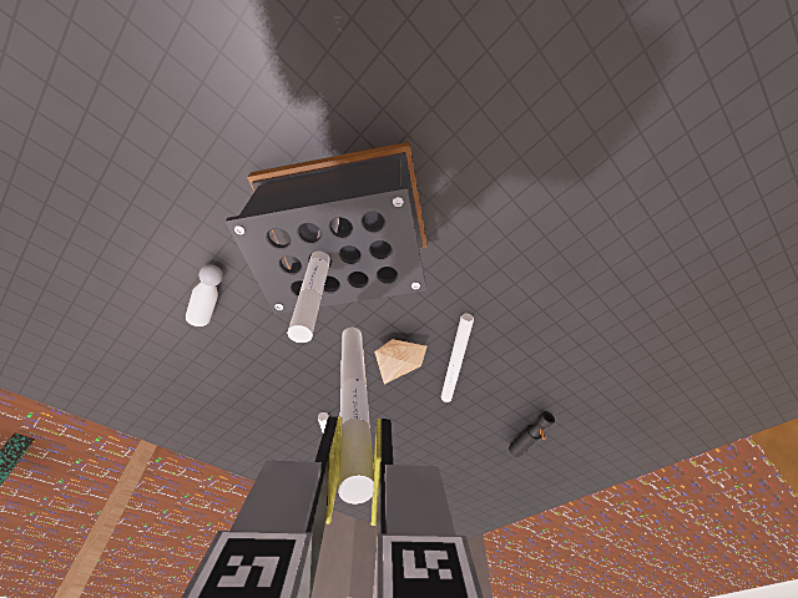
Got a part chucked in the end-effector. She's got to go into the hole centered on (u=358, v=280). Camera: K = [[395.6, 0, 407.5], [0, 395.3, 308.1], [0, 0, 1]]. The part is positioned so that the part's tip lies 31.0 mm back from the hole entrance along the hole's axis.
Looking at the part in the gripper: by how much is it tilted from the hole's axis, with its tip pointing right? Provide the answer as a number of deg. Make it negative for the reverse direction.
-4
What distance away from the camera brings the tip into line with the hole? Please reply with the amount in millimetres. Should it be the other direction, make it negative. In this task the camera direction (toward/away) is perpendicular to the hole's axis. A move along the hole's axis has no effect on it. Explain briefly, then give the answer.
Tip at [351, 335], hole at [358, 280]
Gap along the axis ≈ 31.0 mm
Pushed straight in, it lands at [356, 298]
Its miss has a component of 18.0 px away from the camera
Scale that way ≈ 1.37 px/mm
Offset = 18.0 / 1.37 = 13.1 mm
Final answer: -13.1
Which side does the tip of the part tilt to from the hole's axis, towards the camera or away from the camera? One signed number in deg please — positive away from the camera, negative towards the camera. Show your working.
If it were straight, the part would be seen about 45° from end-on
It's seen about 25° from end-on
Its back end leans 45 - 25 = 20° towards the camera, so its tip points away from the camera
Final answer: 20
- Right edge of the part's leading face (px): [360, 336]
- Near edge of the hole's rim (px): [359, 272]
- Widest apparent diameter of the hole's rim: 21 px
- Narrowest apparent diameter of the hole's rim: 16 px
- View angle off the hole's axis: 37 deg
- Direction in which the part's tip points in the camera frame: [-0.14, -0.36, 0.92]
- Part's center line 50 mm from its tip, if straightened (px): [341, 416]
